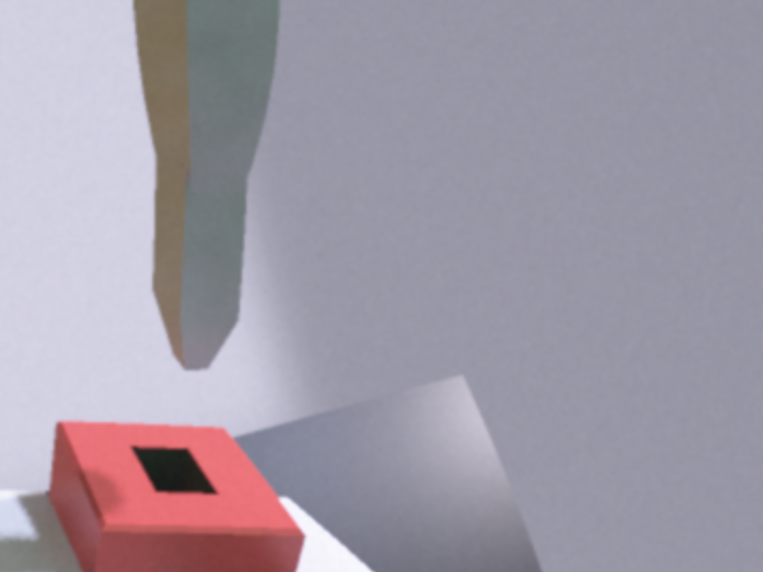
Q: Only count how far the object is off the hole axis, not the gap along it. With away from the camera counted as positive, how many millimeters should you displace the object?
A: 3.7 mm

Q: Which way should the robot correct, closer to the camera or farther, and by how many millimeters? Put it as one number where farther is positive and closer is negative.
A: +3.7 mm

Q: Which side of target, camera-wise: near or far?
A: Near.

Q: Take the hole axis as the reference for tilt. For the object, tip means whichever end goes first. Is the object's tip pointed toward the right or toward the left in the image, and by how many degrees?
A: Toward the right, 4°

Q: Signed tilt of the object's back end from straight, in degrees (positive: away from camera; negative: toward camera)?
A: -2°
